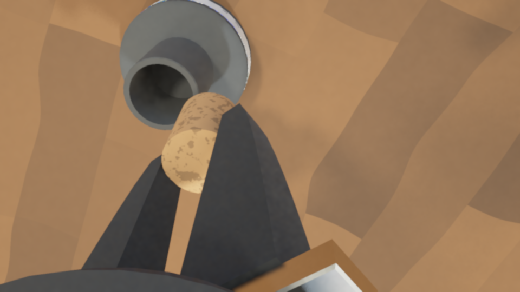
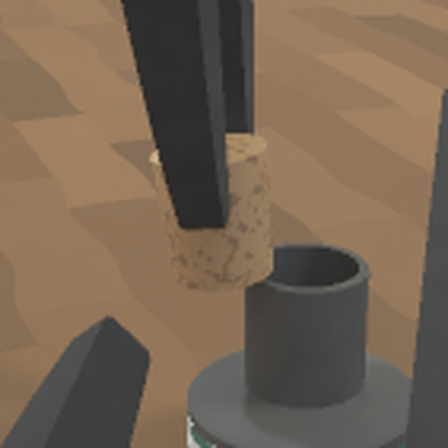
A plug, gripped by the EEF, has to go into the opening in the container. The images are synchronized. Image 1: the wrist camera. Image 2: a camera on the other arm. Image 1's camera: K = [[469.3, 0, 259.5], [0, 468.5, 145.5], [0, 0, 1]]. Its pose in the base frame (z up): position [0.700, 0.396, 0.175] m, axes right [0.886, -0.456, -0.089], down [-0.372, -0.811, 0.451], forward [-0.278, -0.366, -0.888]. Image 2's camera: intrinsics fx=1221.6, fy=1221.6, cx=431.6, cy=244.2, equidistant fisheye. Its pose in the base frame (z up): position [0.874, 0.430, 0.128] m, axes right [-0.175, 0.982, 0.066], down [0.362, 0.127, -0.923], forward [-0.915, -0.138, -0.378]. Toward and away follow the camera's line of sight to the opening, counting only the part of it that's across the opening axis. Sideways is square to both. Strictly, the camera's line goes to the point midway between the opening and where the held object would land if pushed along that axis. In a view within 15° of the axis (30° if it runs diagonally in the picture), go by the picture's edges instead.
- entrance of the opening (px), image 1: (161,95)
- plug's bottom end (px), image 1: (210,119)
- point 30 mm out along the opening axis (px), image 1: (134,129)
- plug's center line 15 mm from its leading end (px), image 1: (205,140)
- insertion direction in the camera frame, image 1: [0.09, -0.45, 0.89]
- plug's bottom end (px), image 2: (224,271)
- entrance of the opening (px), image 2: (307,265)
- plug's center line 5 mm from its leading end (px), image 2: (221,250)
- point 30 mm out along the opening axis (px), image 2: (311,139)
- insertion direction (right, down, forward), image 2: [-0.07, 0.92, 0.38]
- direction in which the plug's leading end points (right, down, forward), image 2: [0.06, 0.93, 0.37]
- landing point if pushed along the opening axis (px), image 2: (224,277)
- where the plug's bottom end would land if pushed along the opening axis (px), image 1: (211,117)
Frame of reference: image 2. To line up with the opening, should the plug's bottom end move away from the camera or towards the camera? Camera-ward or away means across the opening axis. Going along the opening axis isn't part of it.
away
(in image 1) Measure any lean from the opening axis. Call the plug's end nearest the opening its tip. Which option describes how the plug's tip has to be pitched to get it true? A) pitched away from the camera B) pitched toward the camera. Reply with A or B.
A
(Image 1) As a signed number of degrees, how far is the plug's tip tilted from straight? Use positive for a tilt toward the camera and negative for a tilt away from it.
+3°
